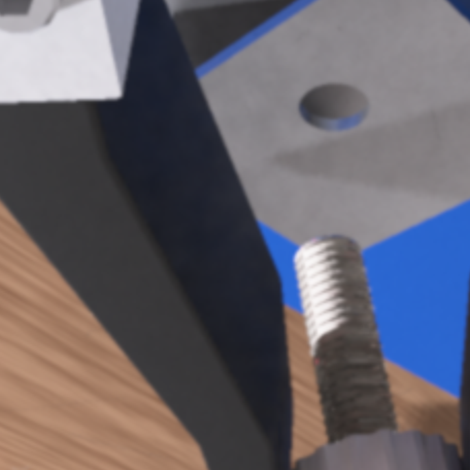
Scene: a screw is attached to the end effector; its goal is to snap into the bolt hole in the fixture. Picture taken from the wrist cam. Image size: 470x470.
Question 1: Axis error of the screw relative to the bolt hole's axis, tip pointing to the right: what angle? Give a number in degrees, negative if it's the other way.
-9.8
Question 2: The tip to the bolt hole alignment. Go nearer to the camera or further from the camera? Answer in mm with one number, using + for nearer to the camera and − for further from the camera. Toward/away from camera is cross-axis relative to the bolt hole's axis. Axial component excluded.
-4
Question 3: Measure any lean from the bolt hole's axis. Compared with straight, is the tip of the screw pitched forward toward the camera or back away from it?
The tip is pitched back away from the camera.
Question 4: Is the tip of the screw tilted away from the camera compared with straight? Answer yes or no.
yes
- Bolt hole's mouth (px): [334, 107]
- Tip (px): [327, 254]
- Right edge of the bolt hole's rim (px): [369, 107]
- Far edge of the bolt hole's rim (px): [333, 130]
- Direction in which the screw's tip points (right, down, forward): [-0.14, -0.89, 0.43]
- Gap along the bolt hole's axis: 25 mm
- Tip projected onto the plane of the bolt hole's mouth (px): [330, 84]
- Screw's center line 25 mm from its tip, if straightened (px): [324, 453]
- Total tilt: 10.3 deg
